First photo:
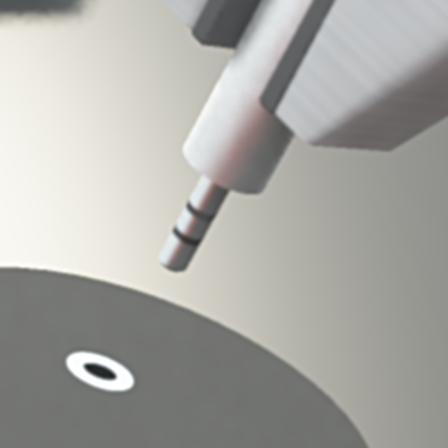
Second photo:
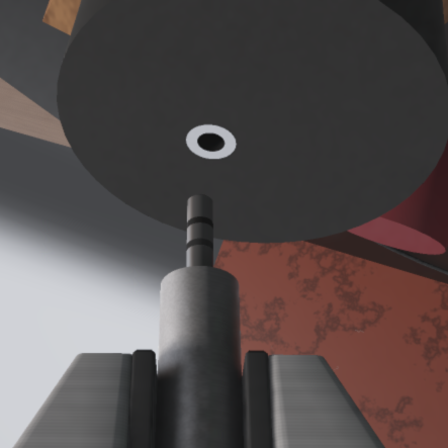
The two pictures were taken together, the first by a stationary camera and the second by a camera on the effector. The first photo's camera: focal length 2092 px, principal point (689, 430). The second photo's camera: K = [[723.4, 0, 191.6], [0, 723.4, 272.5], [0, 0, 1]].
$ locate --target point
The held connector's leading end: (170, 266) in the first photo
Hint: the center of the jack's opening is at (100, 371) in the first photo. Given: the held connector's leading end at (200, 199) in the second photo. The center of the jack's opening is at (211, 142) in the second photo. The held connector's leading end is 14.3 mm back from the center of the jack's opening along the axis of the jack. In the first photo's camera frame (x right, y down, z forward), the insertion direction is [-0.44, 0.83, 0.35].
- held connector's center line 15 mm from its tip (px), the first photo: (228, 160)
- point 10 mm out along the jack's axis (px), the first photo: (130, 298)
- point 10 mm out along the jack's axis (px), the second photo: (203, 193)
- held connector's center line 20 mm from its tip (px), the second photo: (199, 328)
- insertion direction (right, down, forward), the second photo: [0.12, -0.85, 0.51]
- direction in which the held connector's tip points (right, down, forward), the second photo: [0.01, -0.85, 0.53]
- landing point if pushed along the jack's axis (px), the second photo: (211, 122)
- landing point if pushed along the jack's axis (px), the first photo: (127, 369)
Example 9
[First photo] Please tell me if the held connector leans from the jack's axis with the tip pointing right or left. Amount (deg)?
5° left
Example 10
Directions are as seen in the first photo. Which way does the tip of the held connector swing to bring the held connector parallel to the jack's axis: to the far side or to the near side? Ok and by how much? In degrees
4° to the near side
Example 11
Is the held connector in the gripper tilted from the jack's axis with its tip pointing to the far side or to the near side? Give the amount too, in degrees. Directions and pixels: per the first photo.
4° to the far side
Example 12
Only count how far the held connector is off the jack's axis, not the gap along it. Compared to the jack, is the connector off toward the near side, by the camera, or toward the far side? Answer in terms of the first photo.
Toward the far side, 3.2 mm.
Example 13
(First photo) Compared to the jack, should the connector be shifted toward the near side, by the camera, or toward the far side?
Toward the near side, 3.2 mm.
